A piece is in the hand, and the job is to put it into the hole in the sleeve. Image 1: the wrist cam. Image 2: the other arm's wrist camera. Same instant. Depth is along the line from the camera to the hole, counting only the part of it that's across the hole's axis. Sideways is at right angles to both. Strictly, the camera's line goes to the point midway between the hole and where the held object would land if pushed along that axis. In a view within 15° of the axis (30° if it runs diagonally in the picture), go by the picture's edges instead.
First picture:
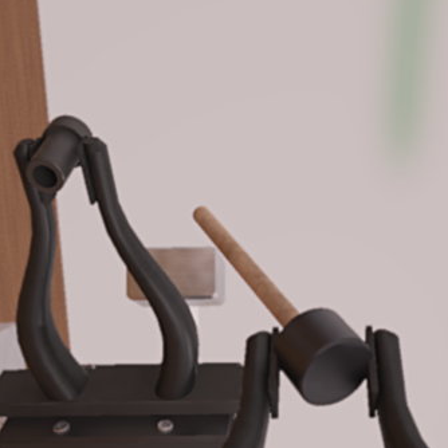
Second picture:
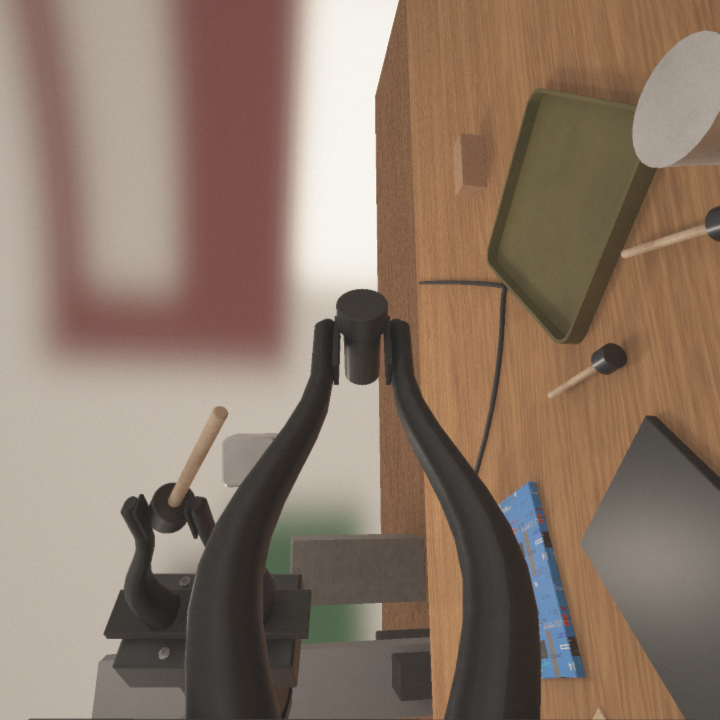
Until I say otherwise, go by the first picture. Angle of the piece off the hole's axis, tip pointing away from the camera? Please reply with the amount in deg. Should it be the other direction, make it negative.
17

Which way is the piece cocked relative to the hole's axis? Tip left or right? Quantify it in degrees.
left, 23°
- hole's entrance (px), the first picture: (44, 176)
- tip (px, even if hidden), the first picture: (200, 213)
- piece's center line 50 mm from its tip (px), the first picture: (292, 321)
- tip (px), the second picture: (220, 411)
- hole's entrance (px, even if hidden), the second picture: (362, 373)
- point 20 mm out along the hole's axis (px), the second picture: (362, 419)
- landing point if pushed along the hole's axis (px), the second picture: (214, 390)
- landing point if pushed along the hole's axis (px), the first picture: (204, 196)
